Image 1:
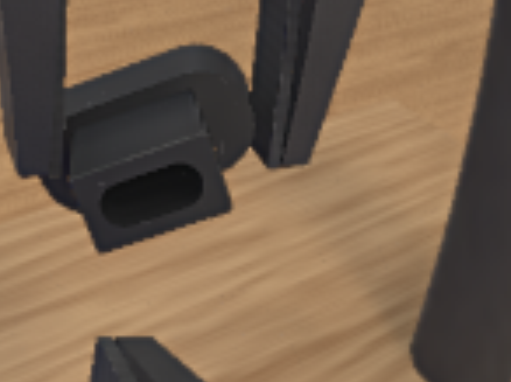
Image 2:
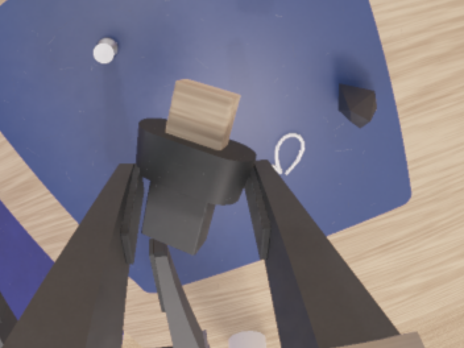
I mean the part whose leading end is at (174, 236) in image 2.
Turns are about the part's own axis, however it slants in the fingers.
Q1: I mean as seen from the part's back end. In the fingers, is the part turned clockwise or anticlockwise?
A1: clockwise
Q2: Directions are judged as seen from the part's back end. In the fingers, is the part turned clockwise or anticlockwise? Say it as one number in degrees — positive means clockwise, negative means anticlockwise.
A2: 23
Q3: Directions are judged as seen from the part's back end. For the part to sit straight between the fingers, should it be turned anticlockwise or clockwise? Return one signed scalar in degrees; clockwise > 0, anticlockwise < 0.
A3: -23
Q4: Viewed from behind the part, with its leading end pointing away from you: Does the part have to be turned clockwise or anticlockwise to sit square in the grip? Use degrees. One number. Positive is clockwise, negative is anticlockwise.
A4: -23
